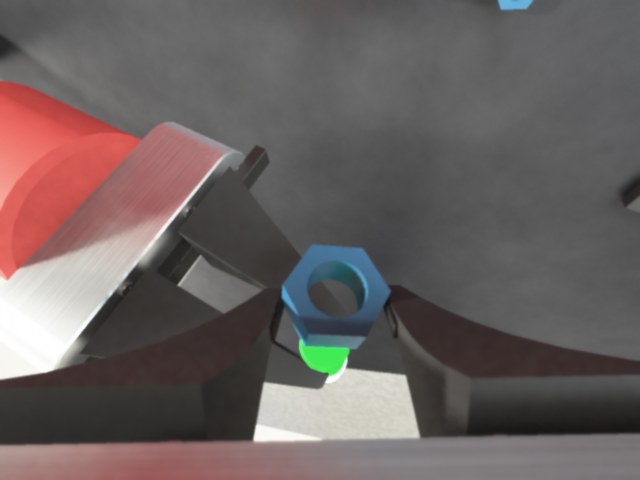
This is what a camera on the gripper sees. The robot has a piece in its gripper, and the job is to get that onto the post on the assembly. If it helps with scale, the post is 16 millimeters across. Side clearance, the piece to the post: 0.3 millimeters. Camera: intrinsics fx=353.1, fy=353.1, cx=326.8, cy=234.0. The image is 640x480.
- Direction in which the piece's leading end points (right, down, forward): [-0.13, 0.51, 0.85]
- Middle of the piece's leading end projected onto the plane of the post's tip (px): (330, 309)
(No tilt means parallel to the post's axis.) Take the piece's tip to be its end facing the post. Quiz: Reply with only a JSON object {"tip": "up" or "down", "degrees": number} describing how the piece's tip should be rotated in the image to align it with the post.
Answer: {"tip": "up", "degrees": 6}
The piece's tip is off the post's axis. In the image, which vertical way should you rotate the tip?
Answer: Up
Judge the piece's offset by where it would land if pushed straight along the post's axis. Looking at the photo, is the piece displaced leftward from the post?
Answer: No
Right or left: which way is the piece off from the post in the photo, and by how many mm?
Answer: Right, 2 mm
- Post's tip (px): (324, 342)
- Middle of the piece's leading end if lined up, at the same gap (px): (324, 339)
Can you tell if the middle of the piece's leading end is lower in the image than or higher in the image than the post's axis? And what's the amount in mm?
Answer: 10 mm higher
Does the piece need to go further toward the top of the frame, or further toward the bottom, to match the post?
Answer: Further toward the bottom
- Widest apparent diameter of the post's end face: 49 px
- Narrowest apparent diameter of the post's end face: 47 px
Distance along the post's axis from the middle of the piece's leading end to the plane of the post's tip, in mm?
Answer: Unclear when looking along the axis: roughly 0 to 9 mm. A side view would help.
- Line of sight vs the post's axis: 7 degrees
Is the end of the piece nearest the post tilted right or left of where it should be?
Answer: left
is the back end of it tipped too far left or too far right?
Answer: right
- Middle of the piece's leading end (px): (330, 304)
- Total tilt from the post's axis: 10 degrees
